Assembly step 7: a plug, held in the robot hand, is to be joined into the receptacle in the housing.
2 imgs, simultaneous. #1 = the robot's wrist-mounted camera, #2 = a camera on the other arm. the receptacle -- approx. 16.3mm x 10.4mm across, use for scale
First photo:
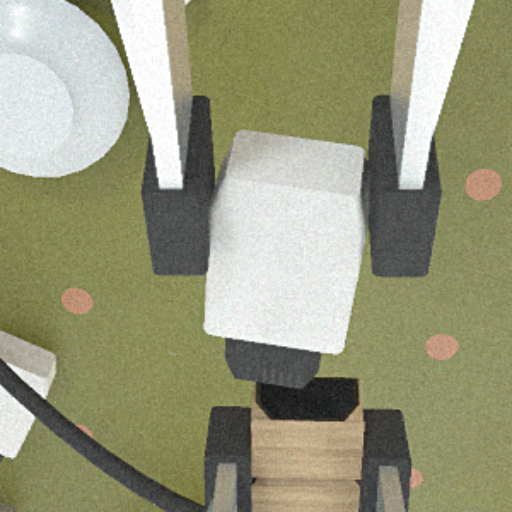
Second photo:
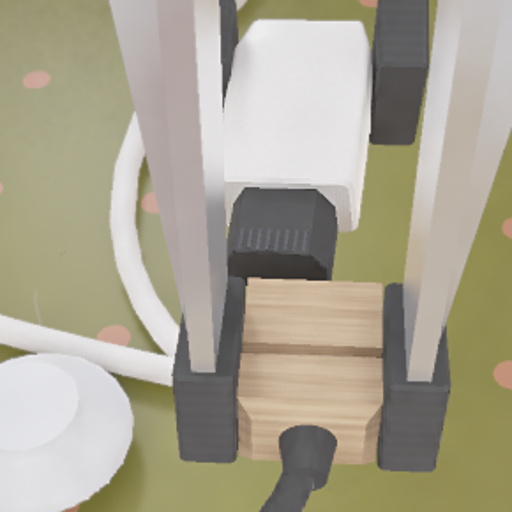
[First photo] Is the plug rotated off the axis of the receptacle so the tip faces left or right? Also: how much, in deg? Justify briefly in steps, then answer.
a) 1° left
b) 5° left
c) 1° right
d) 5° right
Tip at (271, 361)
30 mm back along its center line: (287, 231)
If it were straight, that would be at (272, 202)
The difference has a component of 16.4 px right
At about 6.7 px/mm, that's 16.4 / 6.7 = 2.4 mm
Its back end leans asin(2.4 / 30) = 5° that way, so its tip points left
Answer: b

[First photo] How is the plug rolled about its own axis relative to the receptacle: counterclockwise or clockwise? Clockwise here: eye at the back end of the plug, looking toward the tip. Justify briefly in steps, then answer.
Across its tip, its midline runs from (225, 353) to (318, 368)
Matched to the receptacle, that would run from (224, 357) to (319, 364)
So it's rolled about 6° clockwise
Answer: Clockwise

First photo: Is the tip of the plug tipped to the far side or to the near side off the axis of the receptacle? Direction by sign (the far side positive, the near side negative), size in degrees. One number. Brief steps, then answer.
If it were straight, the plug would be seen about 54° from end-on
It's seen about 39° from end-on
Its back end leans 54 - 39 = 15° to the near side, so its tip points to the far side
Answer: +15

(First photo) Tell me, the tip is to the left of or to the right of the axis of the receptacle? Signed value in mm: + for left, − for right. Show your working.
Tip at (271, 361), receptacle at (307, 398)
Gap along the axis ≈ 7.8 mm
Pushed straight in, it lands at (271, 397)
Its miss has a component of 35.4 px left
Scale that way ≈ 5.8 px/mm
Offset = 35.4 / 5.8 = 6.1 mm
Answer: +6.1

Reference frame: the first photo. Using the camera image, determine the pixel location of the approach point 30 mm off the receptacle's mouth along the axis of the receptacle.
(311, 247)

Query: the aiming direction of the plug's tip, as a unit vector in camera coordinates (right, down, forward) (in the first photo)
[-0.05, 0.68, 0.73]

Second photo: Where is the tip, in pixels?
(275, 271)

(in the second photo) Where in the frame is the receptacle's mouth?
(313, 310)

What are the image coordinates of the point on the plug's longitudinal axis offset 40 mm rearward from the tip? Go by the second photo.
(307, 60)

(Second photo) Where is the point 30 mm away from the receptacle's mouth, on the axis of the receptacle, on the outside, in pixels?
(319, 175)

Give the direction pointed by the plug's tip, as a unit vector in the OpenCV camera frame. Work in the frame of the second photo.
[-0.14, 0.93, -0.34]

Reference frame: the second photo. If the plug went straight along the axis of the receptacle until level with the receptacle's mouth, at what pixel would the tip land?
(272, 309)

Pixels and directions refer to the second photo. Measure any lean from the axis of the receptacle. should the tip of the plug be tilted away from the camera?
no
